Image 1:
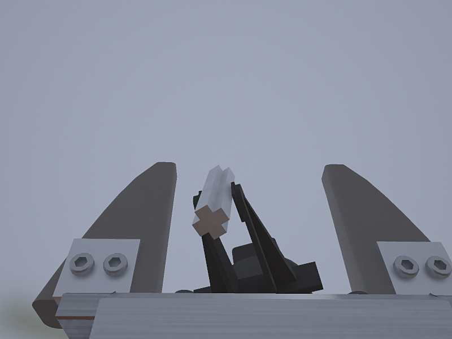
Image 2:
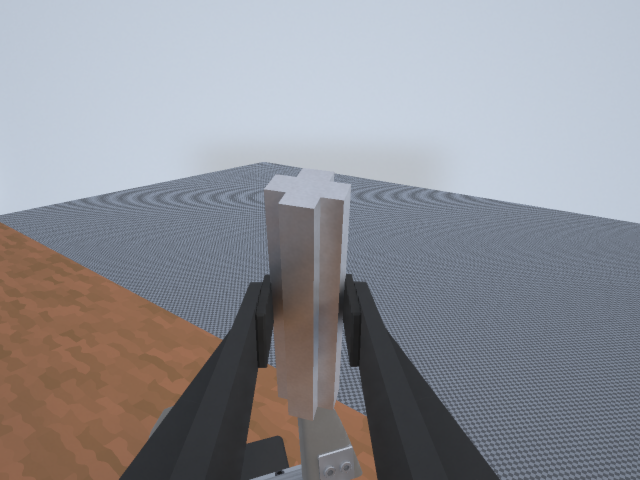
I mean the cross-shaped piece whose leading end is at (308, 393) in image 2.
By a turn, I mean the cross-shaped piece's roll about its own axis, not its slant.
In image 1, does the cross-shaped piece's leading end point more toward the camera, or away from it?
Toward
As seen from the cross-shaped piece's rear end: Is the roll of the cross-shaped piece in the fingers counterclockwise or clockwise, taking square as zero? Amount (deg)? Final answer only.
Clockwise, 16°
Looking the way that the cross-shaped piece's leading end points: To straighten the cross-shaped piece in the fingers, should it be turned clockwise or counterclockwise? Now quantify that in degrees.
Counterclockwise, 16°
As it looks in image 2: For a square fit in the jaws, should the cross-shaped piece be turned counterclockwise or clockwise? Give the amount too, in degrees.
Counterclockwise, 16°
